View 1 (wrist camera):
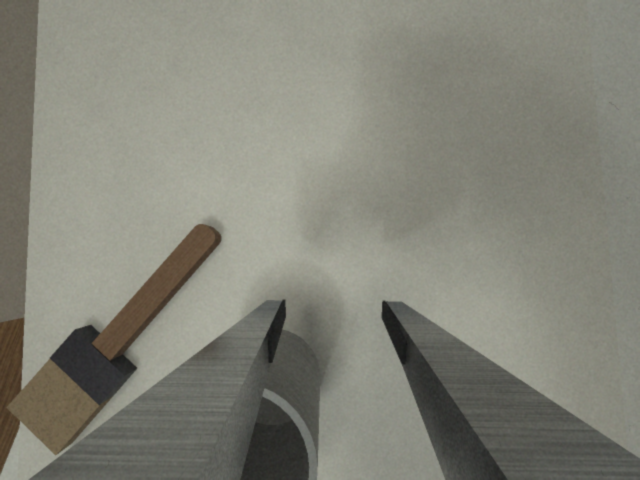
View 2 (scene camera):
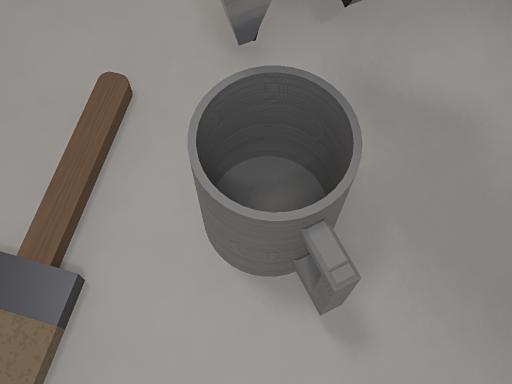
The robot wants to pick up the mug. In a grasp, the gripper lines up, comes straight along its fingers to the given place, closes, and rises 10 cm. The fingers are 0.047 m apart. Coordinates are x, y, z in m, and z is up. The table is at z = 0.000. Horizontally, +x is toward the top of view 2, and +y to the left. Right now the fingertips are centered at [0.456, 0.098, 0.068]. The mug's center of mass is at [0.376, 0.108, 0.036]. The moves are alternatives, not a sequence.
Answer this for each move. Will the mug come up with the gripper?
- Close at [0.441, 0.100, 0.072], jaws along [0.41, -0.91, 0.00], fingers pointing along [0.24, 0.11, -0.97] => No.
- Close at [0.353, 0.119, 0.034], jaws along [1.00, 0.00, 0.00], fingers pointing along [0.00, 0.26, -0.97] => Yes.
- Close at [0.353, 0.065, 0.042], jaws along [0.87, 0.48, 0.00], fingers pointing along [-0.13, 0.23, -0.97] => No.
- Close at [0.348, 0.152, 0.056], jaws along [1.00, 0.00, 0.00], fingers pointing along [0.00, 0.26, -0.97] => No.
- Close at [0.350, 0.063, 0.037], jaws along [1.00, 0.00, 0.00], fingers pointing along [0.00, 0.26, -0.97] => No.
